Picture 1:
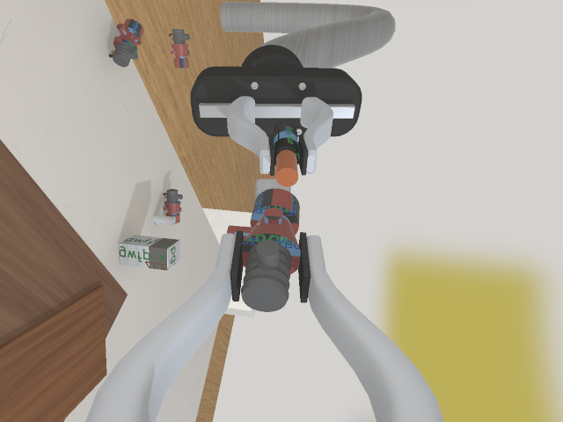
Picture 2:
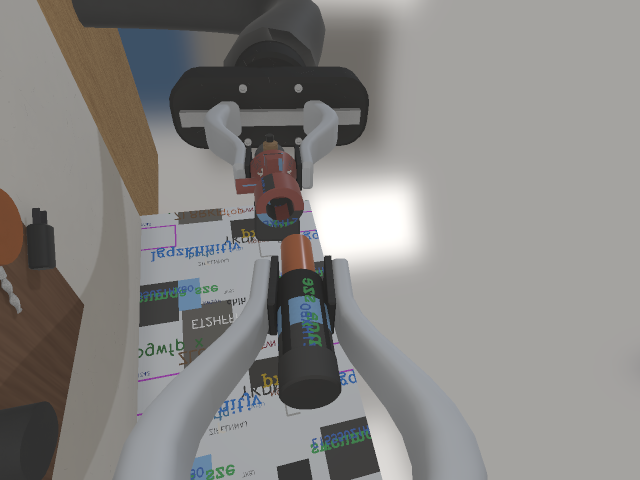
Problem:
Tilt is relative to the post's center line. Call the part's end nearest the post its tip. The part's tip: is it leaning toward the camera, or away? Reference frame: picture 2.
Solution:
away
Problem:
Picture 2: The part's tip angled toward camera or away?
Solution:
away
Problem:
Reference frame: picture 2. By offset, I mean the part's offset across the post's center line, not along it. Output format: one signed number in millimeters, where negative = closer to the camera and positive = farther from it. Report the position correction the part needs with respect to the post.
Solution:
1.0
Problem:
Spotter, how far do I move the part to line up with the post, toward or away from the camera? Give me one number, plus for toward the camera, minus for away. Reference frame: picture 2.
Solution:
-1.0 mm
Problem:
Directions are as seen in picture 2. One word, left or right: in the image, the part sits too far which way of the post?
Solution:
left
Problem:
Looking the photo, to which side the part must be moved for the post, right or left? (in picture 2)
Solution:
Right
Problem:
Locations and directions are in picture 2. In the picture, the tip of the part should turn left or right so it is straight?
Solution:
left
